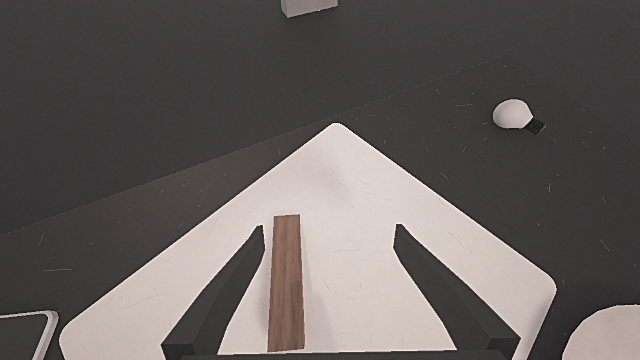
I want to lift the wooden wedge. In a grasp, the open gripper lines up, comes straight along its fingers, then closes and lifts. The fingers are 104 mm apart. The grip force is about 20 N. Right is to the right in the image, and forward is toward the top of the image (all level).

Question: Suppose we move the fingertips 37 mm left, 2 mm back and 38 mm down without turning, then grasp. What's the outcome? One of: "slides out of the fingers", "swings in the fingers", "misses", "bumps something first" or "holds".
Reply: holds

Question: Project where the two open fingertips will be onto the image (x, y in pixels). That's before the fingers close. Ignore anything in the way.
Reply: [232, 250] and [343, 249]

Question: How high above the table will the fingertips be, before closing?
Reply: 15 mm

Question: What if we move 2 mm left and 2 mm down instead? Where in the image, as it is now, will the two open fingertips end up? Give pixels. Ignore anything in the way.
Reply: [262, 238] and [391, 237]

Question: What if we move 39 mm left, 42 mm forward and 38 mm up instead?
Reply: [207, 167] and [348, 166]

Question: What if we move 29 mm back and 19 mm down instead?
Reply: [264, 280] and [393, 278]

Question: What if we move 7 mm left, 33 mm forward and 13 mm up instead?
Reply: [257, 192] and [384, 191]

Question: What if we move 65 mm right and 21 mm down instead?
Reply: [342, 244] and [460, 243]
